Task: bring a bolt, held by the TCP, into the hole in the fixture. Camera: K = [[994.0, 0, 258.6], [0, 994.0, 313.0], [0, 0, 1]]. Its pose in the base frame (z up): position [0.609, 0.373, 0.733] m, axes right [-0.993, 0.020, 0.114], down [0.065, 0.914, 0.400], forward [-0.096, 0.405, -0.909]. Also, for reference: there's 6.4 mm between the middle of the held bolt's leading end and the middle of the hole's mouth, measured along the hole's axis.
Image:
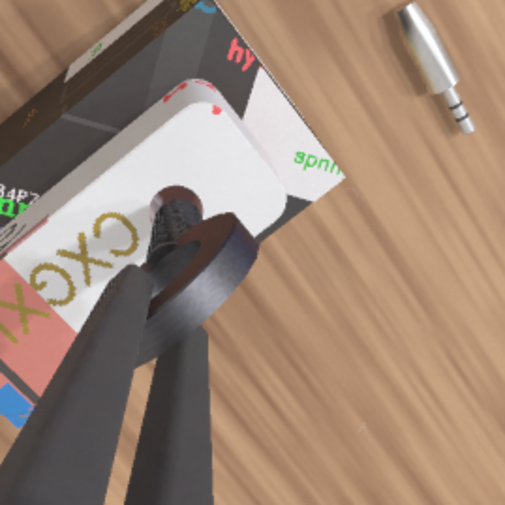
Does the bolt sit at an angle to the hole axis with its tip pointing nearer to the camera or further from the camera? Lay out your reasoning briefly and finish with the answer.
Tip at [179, 221]
30 mm back along its center line: [170, 286]
If it were straight, that would be at [188, 293]
The difference has a component of 8.5 px nearer to the camera
At about 6.99 px/mm, that's 8.5 / 6.99 = 1.2 mm
Its tail end leans asin(1.2 / 30) = 2° that way, so its tip points further from the camera
=> Further
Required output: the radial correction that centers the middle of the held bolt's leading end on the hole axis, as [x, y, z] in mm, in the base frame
[0.2, 0.3, 0.0]
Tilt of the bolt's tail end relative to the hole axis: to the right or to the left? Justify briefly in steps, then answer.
Tip at [179, 221]
30 mm back along its center line: [170, 286]
If it were straight, that would be at [188, 293]
The difference has a component of 17.2 px to the left
At about 7.58 px/mm, that's 17.2 / 7.58 = 2.3 mm
Its tail end leans asin(2.3 / 30) = 4° that way, so its tip points to the right
=> Left
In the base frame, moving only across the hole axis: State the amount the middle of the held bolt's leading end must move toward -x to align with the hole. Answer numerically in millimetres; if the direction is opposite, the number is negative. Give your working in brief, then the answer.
Move to the right ≈ -0.3 mm, along [-1.00, -0.07, 0.00]
Move further from the camera ≈ 0.3 mm, along [-0.07, 1.00, 0.00]
x: -0.3 × -1.0 + 0.3 × -0.07 = 0.3 mm
=> -0.3
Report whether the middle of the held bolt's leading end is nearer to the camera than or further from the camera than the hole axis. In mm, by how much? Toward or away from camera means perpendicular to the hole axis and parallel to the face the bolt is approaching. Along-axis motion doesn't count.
Nearer, 0.3 mm
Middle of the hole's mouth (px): [176, 211]
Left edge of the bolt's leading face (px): [155, 224]
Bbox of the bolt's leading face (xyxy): [155, 198, 203, 244]
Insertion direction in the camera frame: [-0.11, -0.40, 0.91]
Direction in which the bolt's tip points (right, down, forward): [-0.04, -0.37, 0.93]
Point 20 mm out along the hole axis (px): [181, 253]
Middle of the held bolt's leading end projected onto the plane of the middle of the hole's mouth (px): [177, 209]
